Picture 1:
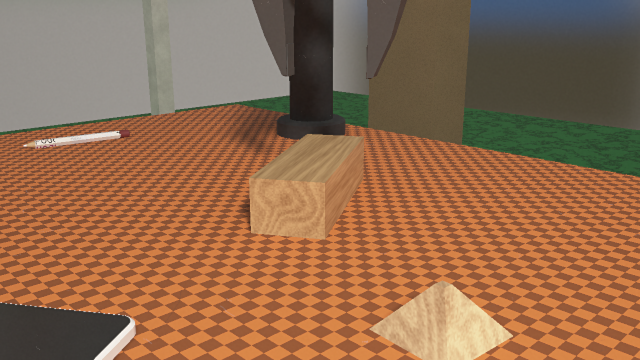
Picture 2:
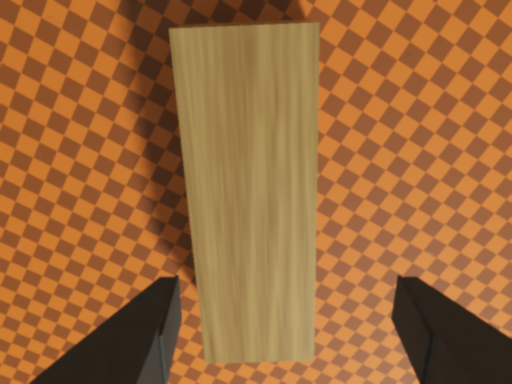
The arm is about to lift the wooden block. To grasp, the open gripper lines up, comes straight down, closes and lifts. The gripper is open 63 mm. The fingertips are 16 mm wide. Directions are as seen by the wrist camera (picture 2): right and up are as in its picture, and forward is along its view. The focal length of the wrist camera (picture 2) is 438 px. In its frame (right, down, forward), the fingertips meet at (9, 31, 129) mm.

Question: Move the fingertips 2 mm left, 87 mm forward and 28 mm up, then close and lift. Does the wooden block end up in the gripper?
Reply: No
